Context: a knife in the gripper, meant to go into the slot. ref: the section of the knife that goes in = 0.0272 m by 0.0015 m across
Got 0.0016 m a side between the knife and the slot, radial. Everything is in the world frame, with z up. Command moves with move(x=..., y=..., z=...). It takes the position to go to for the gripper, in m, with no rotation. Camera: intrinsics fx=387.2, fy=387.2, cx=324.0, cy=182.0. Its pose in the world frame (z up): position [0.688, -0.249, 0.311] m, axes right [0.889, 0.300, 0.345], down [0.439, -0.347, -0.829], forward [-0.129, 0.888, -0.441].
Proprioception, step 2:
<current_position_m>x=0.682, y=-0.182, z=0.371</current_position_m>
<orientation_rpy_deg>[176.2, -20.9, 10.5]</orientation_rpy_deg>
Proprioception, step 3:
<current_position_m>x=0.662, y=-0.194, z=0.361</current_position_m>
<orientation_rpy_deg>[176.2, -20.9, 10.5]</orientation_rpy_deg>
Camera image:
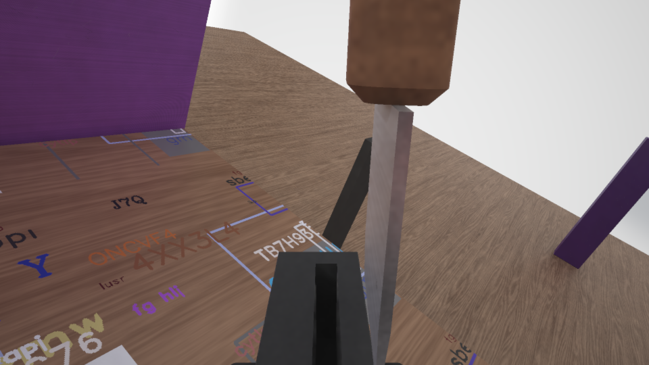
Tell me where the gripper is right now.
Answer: x=0.662, y=-0.194, z=0.361

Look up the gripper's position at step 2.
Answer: x=0.682, y=-0.182, z=0.371

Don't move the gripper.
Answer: move(x=0.662, y=-0.194, z=0.361)
